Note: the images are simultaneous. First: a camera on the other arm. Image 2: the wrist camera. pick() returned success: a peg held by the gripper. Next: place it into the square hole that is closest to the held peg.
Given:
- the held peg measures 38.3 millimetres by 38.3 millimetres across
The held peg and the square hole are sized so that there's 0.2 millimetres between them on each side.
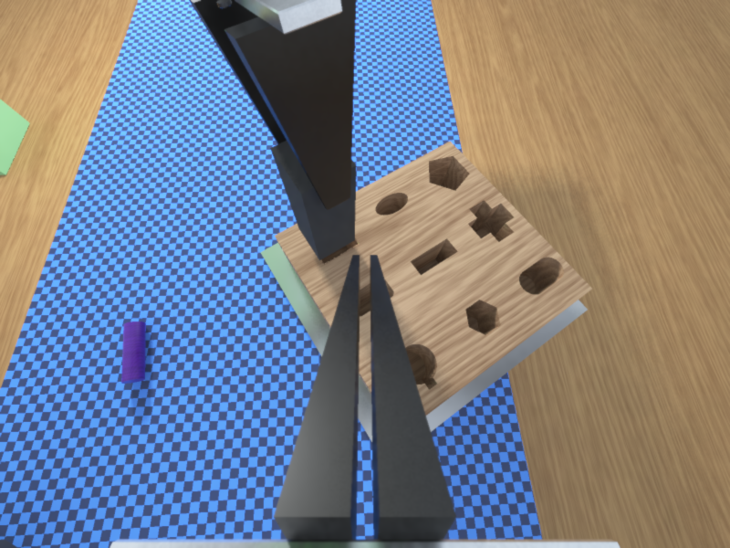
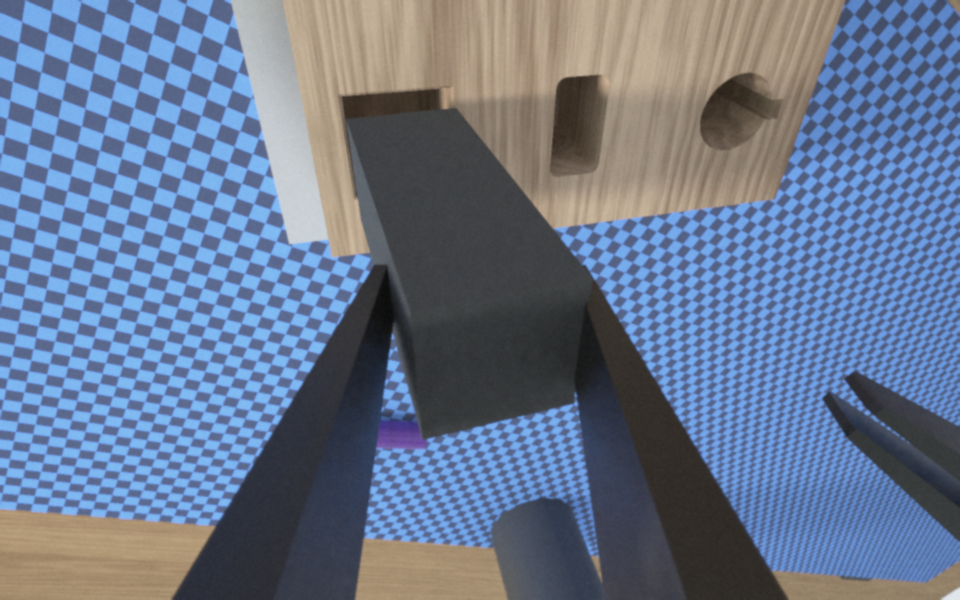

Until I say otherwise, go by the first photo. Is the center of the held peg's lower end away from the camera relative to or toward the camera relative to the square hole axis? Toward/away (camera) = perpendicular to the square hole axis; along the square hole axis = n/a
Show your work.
The first photo: tip at [326, 234], square hole at [330, 238]
The second photo: tip at [406, 165], square hole at [401, 145]
Let g be the gap along the axis, d the offset away from the first photo's camera, and s the offset to the right in the first photo
s ≈ -3.1 mm
In the first photo it looks 4.1 mm out along the axis: 0.47 g + 0.88 d + 0.01 s = 4.1
In the second photo it looks 7.3 mm out along the axis: 0.39 g - 0.53 d - 0.76 s = 7.3
Solving: g = 11.0 mm, d = -1.2 mm
Answer: Toward

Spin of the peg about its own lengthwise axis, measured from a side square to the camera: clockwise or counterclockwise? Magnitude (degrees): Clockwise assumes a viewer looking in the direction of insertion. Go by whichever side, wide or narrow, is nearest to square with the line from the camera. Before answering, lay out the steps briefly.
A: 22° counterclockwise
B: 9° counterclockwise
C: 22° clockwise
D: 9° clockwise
Across its tip, its midline runs from [309, 244] to [344, 224]
Square to the camera, that would run from [306, 237] to [346, 231]
So it's rolled about 22° counterclockwise
Answer: A

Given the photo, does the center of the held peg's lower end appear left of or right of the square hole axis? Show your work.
Tip at [326, 234], square hole at [330, 238]
Gap along the axis ≈ 11.1 mm
Pushed straight in, it lands at [327, 240]
Its miss has a component of 3.2 px left
Scale that way ≈ 1.02 px/mm
Offset = 3.2 / 1.02 = 3.1 mm
Answer: Left

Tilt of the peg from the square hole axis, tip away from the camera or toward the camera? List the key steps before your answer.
Tip at [326, 234]
50 mm back along its center line: [321, 206]
If it were straight, that would be at [320, 204]
The difference has a component of 2.6 px toward the camera
At about 1.07 px/mm, that's 2.6 / 1.07 = 2.4 mm
Its back end leans asin(2.4 / 50) = 3° that way, so its tip points away from the camera
Answer: Away

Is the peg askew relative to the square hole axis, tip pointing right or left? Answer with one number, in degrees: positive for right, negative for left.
-1

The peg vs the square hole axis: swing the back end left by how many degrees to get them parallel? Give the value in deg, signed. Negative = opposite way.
1

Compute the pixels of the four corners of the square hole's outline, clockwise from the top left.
[303, 233], [337, 214], [358, 243], [323, 263]

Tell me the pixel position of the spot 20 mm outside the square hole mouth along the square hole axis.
[328, 228]

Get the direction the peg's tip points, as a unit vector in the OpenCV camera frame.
[-0.04, 0.32, 0.95]

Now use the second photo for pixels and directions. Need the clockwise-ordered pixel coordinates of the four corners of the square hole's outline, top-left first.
[341, 97], [450, 88], [453, 186], [356, 197]

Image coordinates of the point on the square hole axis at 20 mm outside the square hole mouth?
[409, 167]

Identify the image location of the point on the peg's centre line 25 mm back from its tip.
[421, 196]

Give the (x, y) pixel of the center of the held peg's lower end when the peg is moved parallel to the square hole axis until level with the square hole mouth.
[402, 153]
